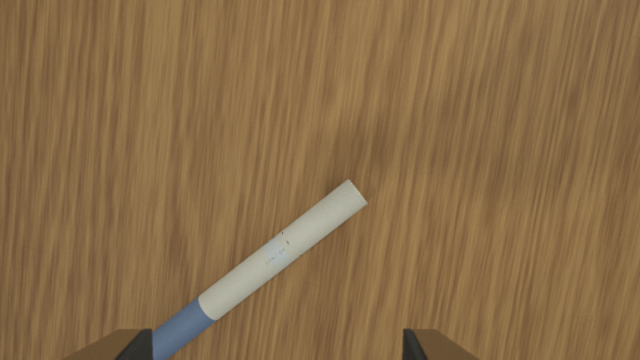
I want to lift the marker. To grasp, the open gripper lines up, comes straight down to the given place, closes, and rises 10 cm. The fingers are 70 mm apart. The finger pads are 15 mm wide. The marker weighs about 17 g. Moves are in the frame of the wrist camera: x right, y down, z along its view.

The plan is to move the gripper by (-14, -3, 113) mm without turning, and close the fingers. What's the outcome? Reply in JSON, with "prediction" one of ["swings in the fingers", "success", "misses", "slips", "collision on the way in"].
{"prediction": "success"}

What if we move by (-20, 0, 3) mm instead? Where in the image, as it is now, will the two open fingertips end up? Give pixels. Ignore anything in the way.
(89, 348) and (331, 348)

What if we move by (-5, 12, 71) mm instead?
(202, 318) and (362, 318)

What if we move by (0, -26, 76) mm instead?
(215, 231) and (371, 231)
